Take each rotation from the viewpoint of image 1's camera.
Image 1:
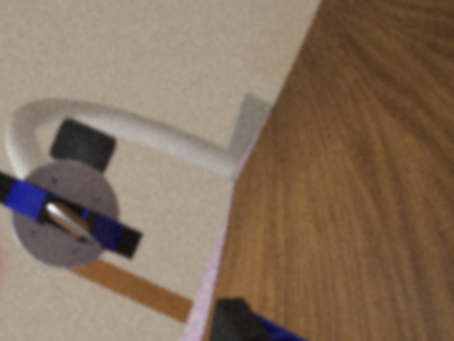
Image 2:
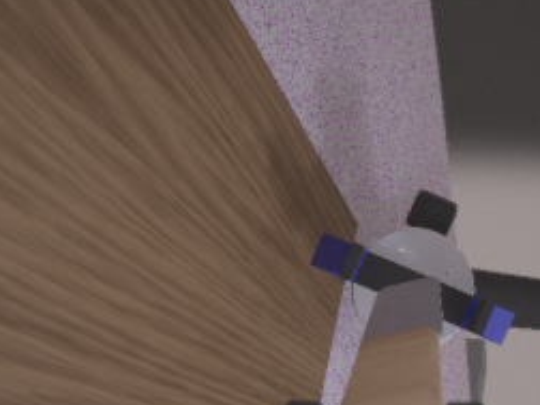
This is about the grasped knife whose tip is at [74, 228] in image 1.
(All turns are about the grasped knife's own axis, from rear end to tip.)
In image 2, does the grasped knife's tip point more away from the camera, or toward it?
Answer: away

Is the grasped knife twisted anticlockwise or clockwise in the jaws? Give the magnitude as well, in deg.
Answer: clockwise, 13 degrees
